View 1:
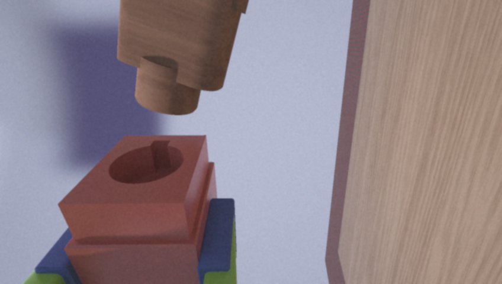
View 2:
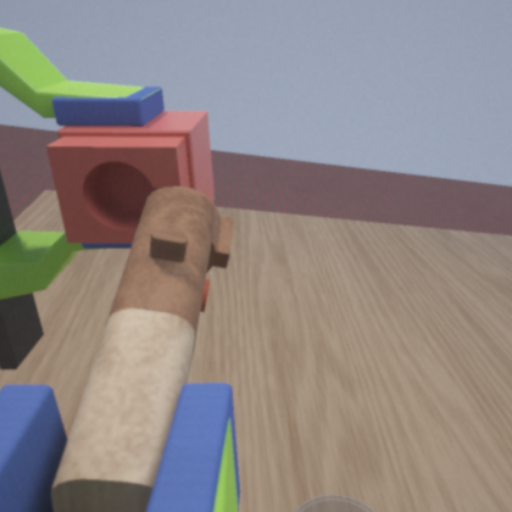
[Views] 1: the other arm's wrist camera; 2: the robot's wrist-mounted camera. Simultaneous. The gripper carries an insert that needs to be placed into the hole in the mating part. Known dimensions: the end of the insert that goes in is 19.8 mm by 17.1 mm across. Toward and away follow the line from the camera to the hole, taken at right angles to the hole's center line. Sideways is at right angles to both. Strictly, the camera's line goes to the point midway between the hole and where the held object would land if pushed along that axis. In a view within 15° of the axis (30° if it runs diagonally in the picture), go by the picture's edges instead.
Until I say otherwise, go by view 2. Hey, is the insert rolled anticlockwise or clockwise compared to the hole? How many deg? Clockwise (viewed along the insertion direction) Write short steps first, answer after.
Across its tip, its midline runs from [140, 208] to [224, 224]
Matched to the hole, that would run from [141, 216] to [224, 216]
So it's rolled about 14° clockwise
=> 14 degrees clockwise

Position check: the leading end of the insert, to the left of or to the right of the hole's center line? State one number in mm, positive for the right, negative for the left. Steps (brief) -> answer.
Tip at [183, 216], hole at [119, 196]
Gap along the axis ≈ 9.4 mm
Pushed straight in, it lands at [190, 202]
Its miss has a component of 70.3 px to the right
Scale that way ≈ 4.16 px/mm
Offset = 70.3 / 4.16 = 16.9 mm
=> 16.9

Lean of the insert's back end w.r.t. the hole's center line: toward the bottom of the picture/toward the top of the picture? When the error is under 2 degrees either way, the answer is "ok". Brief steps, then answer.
Tip at [183, 216]
50 mm back along its center line: [136, 413]
If it were straight, that would be at [112, 345]
The difference has a component of 79.2 px toward the bottom of the picture
At about 5.5 px/mm, that's 79.2 / 5.5 = 14.4 mm
Its back end leans asin(14.4 / 50) = 17° that way, so its tip points toward the top of the picture
=> Down

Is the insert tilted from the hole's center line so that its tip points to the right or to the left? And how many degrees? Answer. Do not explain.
1 degree left

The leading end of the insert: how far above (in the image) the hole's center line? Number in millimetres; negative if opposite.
-1.5

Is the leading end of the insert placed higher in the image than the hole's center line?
No
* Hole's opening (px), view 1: [148, 162]
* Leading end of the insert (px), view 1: [167, 102]
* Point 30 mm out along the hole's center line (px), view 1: [117, 27]
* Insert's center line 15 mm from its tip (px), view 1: [175, 49]
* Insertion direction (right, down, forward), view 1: [0.00, 0.88, 0.47]
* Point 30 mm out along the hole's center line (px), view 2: [70, 248]
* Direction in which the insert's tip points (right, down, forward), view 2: [-0.03, -0.69, 0.73]
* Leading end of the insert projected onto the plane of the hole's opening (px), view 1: [172, 132]
